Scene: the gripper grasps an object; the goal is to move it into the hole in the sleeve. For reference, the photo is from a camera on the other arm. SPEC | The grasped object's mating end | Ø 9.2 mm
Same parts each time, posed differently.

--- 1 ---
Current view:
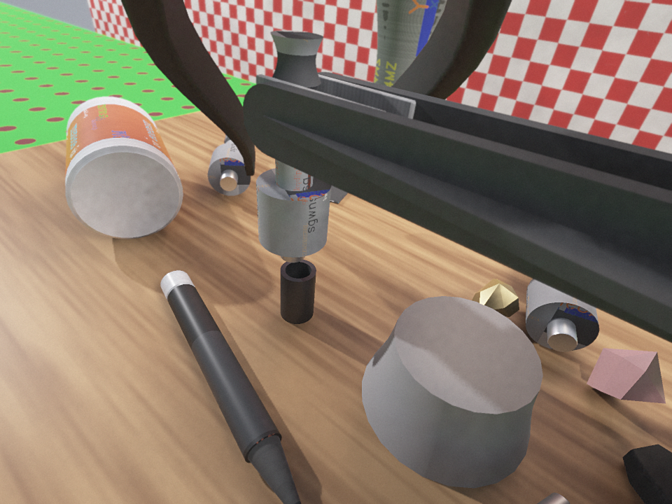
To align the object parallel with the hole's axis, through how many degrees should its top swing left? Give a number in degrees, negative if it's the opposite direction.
0
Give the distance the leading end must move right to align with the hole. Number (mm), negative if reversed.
2
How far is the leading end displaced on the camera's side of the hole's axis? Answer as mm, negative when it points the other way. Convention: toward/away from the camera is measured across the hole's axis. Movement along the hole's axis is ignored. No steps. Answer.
-2
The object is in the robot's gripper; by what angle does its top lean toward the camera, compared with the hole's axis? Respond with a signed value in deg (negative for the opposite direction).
0
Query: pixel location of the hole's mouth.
[298, 269]

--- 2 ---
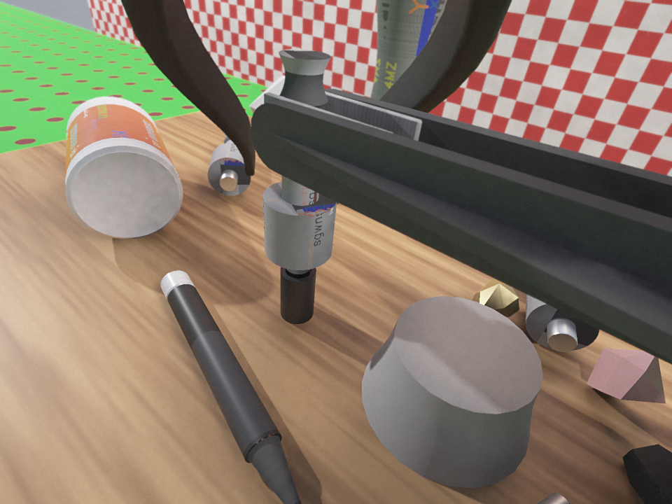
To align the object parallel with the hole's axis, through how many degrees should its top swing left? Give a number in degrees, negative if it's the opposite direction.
0
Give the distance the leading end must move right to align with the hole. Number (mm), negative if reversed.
0
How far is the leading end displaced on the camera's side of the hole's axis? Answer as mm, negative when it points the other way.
0
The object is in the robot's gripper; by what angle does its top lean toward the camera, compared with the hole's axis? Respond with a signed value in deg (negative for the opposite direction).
0
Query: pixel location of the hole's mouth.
[298, 269]

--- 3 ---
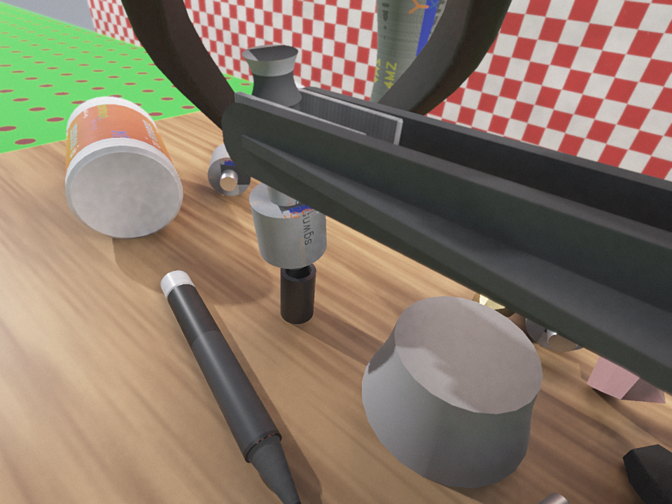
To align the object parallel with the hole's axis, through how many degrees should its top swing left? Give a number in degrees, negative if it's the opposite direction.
-6
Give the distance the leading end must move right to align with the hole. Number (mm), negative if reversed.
1
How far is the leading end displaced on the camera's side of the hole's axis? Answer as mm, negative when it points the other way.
-1
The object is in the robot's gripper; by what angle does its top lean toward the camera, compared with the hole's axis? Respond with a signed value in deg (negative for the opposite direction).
6
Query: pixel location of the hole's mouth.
[298, 269]

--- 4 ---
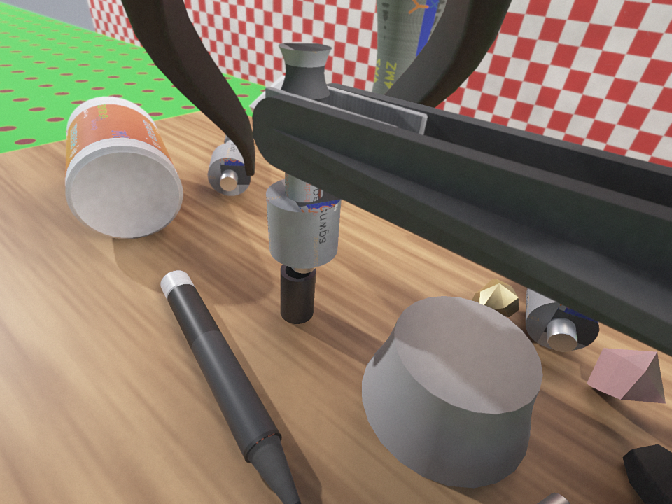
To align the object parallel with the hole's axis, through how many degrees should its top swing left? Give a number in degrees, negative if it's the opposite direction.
-2
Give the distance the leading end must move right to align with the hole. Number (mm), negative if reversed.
-2
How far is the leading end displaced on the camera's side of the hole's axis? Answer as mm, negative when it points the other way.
2
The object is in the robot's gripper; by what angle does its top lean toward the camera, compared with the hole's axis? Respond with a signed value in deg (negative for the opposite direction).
0
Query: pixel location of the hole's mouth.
[298, 269]

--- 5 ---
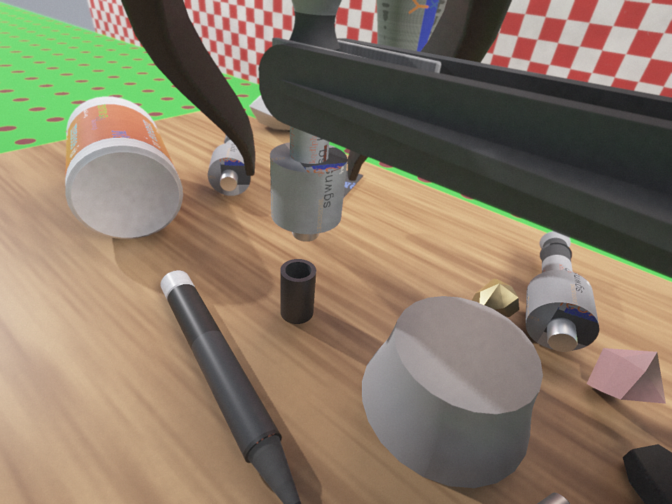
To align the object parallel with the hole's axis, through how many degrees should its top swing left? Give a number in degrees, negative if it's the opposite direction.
0
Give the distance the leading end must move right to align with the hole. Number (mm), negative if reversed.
-2
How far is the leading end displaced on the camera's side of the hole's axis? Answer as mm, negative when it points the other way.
-2
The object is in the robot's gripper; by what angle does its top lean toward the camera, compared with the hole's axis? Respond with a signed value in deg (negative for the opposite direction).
0
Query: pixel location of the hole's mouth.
[298, 269]

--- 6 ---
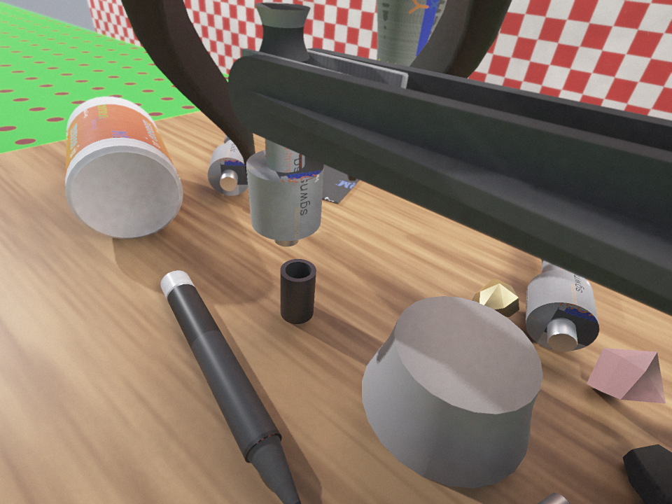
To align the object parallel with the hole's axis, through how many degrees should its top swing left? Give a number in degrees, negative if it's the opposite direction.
-1
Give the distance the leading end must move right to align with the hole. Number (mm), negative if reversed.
4
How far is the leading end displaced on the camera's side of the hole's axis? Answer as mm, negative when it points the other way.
-3
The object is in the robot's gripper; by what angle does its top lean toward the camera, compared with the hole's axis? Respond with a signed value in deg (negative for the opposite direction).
2
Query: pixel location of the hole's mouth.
[298, 269]

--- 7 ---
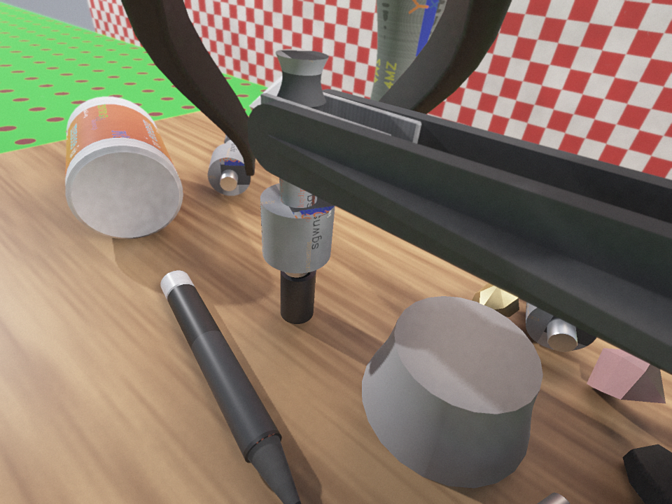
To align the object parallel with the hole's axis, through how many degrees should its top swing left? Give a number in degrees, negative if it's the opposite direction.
0
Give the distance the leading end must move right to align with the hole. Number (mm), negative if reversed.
1
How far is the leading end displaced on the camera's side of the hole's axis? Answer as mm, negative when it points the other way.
2
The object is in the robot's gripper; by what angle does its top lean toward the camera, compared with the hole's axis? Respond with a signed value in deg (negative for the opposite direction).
0
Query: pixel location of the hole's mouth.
[298, 269]
